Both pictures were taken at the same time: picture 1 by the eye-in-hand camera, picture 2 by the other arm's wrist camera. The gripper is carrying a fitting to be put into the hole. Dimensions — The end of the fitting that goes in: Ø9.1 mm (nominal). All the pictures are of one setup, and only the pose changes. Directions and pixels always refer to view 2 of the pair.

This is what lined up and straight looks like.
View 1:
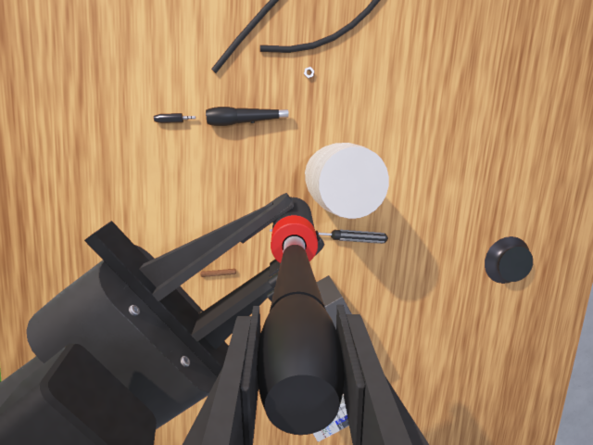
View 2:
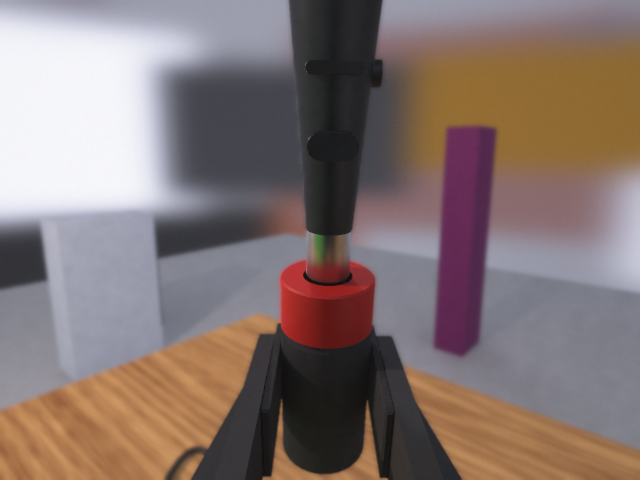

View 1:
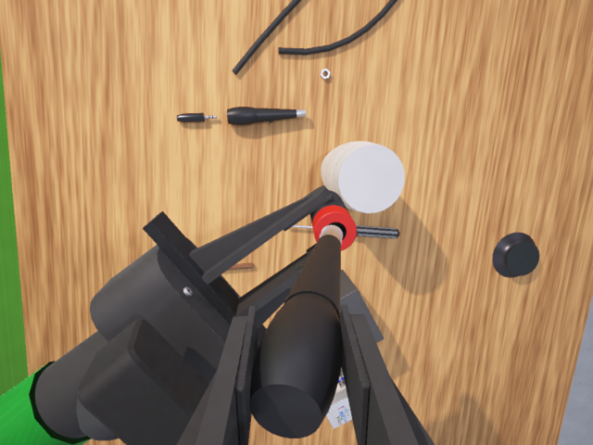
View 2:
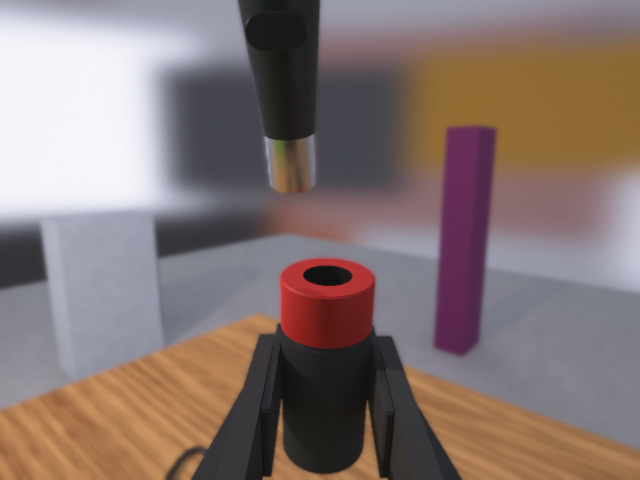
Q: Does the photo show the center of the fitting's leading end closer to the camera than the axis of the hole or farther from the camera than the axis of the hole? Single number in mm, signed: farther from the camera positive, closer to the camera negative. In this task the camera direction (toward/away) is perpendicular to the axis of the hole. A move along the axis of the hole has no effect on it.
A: 0.4
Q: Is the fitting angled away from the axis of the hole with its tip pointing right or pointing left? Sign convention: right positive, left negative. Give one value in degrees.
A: 3
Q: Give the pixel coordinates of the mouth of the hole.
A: (327, 275)
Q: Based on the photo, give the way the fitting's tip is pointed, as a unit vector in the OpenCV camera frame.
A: [0.04, 0.84, 0.54]

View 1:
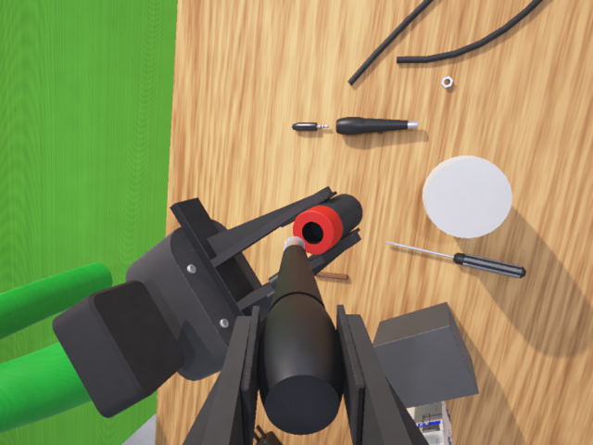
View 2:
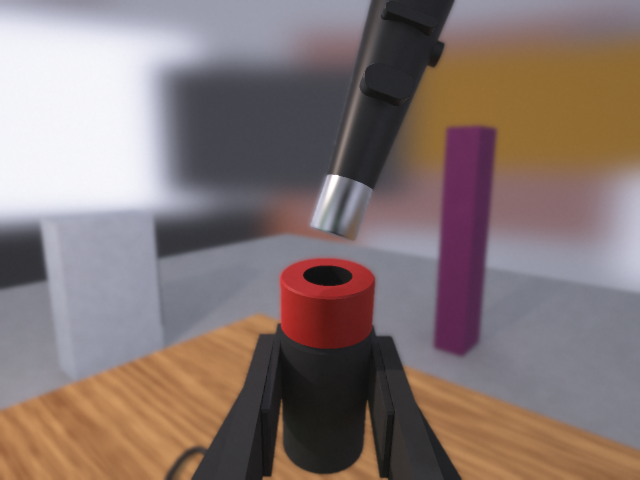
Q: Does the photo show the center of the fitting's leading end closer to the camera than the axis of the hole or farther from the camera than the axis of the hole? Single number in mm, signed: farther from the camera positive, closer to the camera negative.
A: -4.9
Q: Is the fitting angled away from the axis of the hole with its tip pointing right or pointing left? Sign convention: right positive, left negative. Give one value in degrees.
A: -17
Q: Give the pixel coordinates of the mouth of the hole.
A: (327, 275)
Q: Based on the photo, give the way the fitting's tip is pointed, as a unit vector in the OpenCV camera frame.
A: [-0.32, 0.95, -0.02]

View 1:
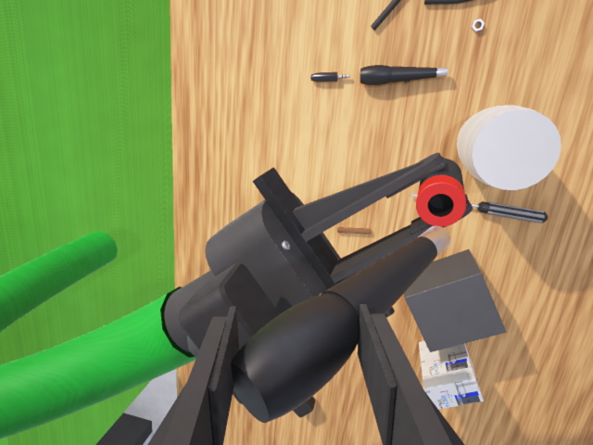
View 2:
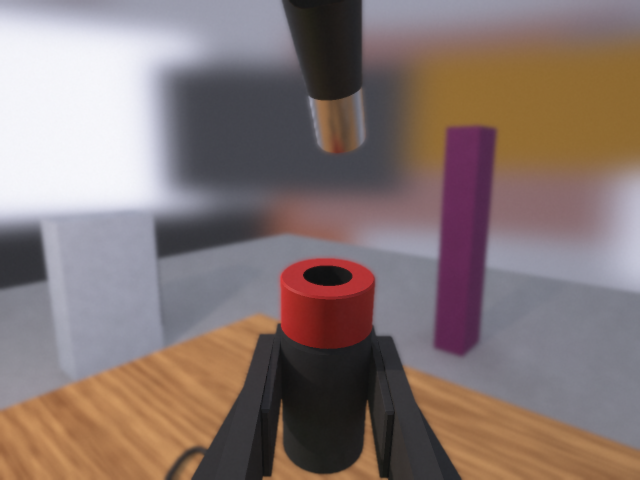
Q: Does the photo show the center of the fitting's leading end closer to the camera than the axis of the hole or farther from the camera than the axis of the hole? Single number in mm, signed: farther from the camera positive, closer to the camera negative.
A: -1.1
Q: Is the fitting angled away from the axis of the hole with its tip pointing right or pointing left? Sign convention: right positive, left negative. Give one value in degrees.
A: 9
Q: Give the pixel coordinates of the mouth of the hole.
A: (327, 275)
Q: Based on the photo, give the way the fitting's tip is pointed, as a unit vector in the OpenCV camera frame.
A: [0.16, 0.69, 0.70]

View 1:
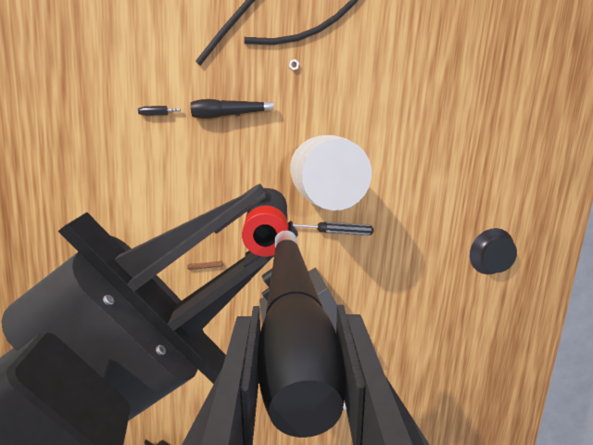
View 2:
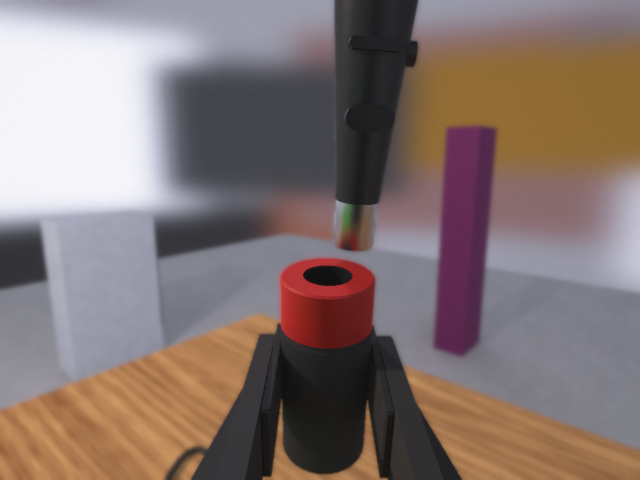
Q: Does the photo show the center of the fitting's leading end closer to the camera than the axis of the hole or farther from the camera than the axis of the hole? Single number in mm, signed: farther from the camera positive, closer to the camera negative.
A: 7.0
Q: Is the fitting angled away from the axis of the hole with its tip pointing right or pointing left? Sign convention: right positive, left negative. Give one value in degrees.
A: -2
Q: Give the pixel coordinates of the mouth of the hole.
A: (327, 275)
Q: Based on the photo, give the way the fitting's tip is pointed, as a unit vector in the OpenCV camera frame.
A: [-0.06, 0.94, 0.32]
